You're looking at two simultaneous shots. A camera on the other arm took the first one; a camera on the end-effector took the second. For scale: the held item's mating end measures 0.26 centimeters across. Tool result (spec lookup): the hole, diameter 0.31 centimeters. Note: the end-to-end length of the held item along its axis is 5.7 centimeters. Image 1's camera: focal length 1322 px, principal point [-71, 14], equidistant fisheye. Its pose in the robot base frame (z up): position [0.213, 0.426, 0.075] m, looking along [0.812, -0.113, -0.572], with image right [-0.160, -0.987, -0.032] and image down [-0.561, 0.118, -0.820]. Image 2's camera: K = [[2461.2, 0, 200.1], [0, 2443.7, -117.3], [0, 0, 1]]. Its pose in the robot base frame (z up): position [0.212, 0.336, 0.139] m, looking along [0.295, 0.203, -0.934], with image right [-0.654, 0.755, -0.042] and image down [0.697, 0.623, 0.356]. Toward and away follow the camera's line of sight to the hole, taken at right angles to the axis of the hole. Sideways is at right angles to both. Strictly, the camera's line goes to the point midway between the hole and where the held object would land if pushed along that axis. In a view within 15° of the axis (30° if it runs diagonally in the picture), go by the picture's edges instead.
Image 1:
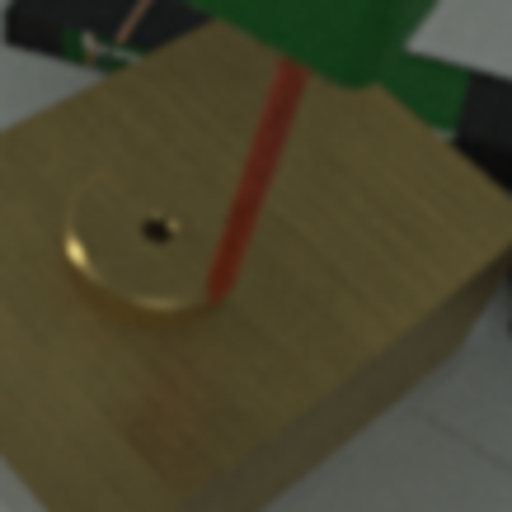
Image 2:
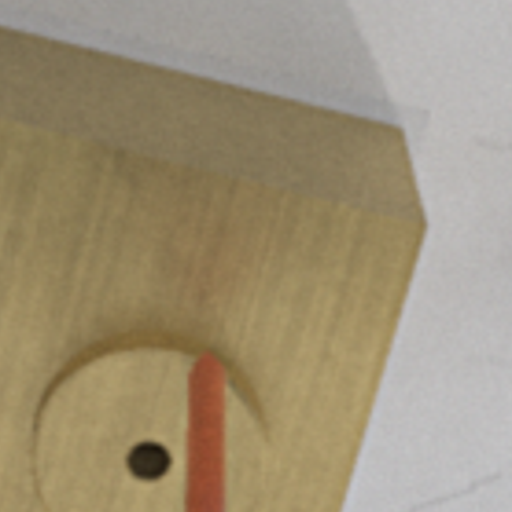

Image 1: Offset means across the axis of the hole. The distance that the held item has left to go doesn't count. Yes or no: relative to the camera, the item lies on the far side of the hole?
No
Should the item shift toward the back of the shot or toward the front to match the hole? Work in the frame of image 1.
Toward the back
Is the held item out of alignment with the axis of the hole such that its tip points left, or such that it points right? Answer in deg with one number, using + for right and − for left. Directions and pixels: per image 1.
0
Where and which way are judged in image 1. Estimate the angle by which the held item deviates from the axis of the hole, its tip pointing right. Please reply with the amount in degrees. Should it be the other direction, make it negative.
0
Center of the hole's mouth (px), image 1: [157, 229]
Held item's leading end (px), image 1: [211, 305]
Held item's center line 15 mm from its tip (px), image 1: [251, 192]
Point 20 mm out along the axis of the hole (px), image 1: [202, 70]
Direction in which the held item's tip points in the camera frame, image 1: [-0.06, 0.74, 0.67]
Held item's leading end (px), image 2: [207, 353]
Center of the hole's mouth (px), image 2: [148, 462]
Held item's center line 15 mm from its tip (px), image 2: [206, 447]
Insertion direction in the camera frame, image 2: [0.00, -0.21, 0.98]
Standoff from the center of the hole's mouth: 0 mm
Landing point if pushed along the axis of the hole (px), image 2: [207, 352]
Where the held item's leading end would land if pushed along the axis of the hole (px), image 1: [210, 306]
